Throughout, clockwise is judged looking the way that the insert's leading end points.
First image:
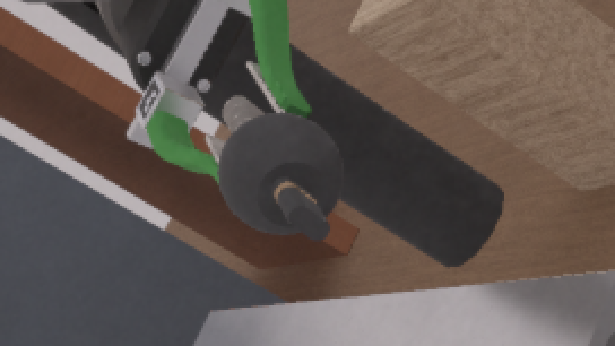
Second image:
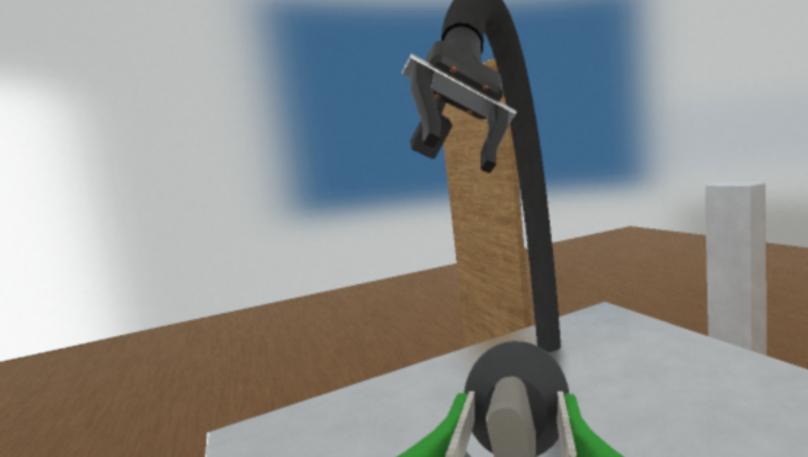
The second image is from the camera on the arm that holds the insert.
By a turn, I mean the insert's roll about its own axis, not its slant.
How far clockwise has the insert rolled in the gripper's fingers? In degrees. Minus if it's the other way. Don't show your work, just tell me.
-14
